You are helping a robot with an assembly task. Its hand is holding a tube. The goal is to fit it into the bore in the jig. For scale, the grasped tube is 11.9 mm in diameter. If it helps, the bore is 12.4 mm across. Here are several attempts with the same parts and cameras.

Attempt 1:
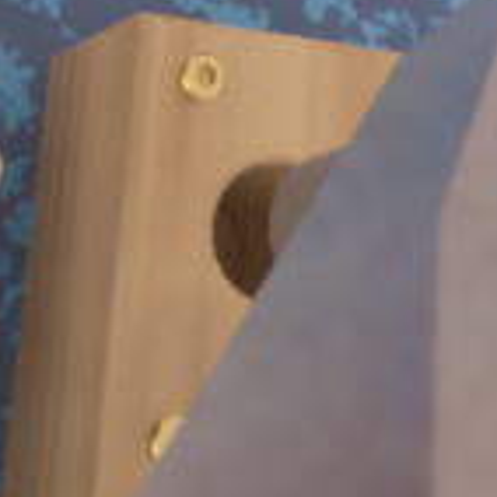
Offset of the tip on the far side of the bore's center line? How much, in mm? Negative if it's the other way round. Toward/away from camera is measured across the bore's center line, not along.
-4.0
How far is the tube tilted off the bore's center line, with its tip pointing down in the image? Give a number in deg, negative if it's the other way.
-1
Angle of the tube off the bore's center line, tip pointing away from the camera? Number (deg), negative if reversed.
2

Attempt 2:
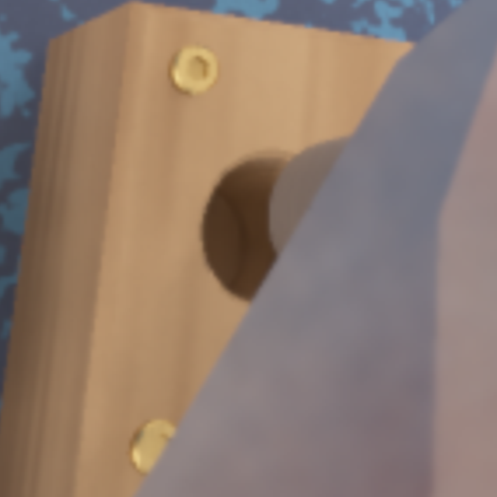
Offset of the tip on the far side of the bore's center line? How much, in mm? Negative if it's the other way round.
-0.2
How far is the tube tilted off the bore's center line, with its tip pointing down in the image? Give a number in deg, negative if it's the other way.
0
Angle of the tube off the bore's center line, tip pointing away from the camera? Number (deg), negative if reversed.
0

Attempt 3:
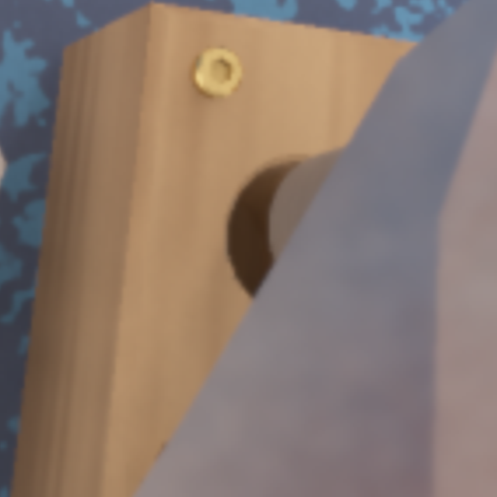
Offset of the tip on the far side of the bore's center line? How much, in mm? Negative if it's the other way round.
0.0
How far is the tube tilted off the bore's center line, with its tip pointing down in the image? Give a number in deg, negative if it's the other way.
0
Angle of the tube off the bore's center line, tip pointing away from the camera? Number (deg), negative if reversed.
0

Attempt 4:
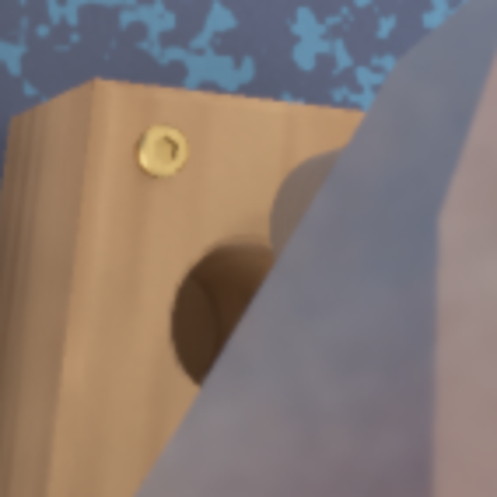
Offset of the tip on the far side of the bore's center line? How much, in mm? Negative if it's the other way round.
5.2
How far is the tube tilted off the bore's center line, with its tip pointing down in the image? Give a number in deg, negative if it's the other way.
0
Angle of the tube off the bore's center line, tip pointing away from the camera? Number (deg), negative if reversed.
0

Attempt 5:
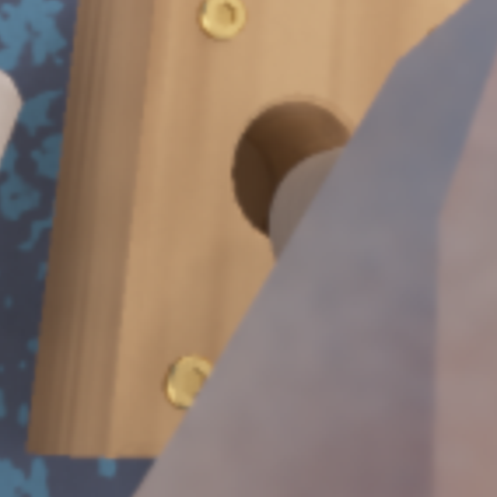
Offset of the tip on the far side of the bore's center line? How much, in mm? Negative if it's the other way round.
-3.3
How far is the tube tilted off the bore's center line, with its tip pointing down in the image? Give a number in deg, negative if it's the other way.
2
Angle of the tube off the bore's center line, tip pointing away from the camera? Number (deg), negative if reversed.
-2
